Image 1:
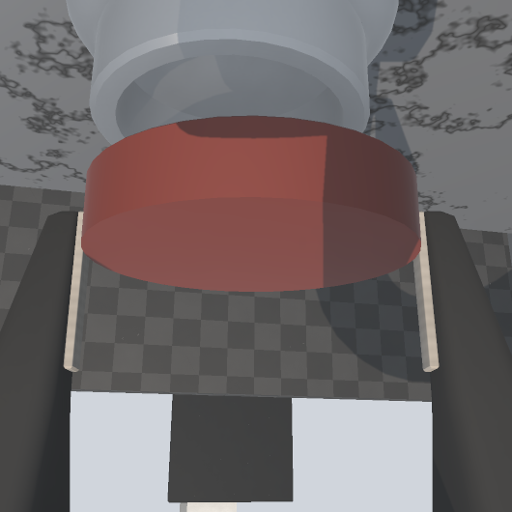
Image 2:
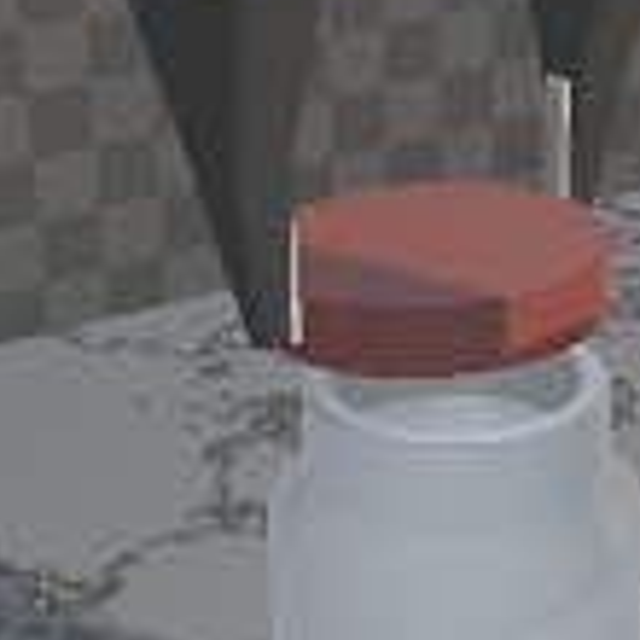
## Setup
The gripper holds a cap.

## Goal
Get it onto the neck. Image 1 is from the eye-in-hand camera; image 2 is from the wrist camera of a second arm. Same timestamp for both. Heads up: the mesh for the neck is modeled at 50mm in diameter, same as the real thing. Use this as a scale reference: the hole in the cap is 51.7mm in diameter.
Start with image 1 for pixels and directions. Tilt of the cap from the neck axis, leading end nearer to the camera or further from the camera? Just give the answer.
nearer
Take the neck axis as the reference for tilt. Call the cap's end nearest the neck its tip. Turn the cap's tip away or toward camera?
away
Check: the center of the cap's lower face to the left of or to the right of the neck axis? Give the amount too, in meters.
right, 0.0039 m
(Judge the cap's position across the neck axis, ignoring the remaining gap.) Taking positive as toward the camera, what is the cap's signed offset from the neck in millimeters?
-1.4 mm
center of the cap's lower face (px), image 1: [251, 193]
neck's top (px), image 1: [230, 127]
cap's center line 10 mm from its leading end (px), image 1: [251, 247]
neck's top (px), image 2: [454, 374]
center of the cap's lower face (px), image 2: [430, 307]
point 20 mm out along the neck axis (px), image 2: [453, 260]
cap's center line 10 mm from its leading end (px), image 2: [426, 249]
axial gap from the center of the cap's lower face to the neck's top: 0.0126 m
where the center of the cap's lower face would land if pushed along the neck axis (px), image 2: [431, 378]
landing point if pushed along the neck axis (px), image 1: [251, 131]
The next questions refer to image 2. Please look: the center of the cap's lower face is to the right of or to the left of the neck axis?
left
